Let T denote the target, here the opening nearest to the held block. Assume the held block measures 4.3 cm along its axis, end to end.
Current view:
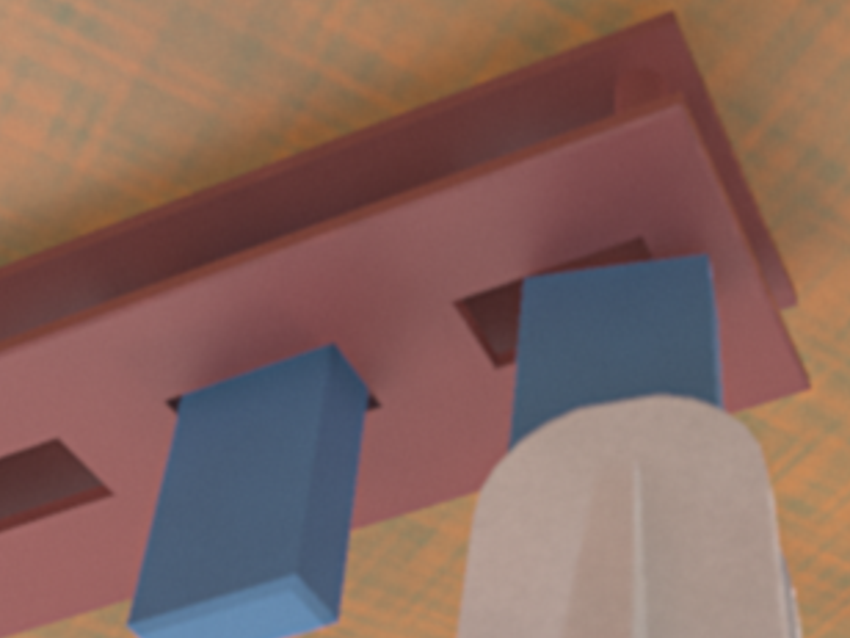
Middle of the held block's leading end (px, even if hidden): (622,292)
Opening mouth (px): (566,305)
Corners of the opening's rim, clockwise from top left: (451,301), (642,235), (679,309), (495,369)
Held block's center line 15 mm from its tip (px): (620,391)
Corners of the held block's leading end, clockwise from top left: (535,279), (700,257), (708,306), (547,327)
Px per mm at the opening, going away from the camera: 7.9
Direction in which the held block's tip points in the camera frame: [0.00, -0.67, 0.75]

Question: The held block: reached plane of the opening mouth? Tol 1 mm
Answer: Yes
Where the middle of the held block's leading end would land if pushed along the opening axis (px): (622,289)
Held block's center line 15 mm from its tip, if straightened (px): (626,402)
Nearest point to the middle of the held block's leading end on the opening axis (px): (566,309)

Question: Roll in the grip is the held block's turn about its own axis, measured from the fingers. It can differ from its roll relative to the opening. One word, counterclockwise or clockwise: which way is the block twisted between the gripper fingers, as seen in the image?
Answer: clockwise

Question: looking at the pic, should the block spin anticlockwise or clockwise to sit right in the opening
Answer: anticlockwise

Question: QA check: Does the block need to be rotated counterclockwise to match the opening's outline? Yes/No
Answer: Yes

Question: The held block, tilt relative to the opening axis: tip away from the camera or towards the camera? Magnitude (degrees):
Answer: Away, 4.9°

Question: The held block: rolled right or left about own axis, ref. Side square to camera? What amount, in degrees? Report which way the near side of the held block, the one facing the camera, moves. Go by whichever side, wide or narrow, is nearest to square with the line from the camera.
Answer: Left, 10.1°

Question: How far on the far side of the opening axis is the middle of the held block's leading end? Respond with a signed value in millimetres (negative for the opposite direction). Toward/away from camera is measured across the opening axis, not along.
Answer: -1.9

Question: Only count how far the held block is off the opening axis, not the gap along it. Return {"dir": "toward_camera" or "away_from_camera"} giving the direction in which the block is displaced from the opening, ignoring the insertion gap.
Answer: {"dir": "toward_camera"}
